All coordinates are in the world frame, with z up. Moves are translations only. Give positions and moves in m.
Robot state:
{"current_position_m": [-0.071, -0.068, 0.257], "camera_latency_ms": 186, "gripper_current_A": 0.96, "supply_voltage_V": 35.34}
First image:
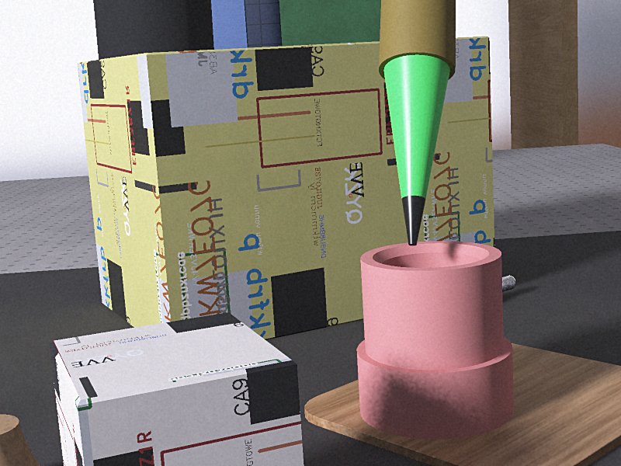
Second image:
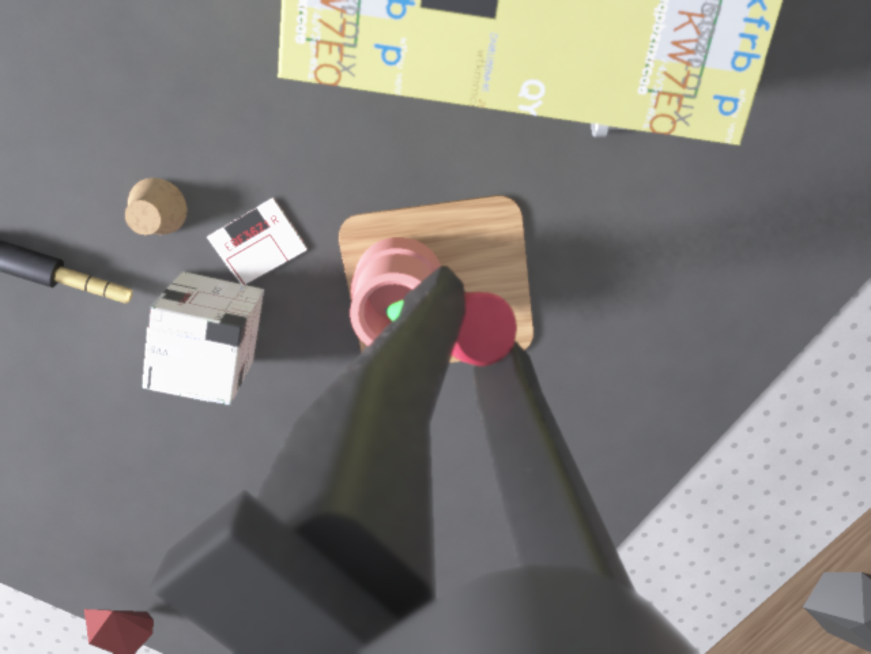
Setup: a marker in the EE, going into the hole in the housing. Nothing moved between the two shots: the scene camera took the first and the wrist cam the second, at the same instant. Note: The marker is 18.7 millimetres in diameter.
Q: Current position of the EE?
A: [-0.071, -0.068, 0.257]
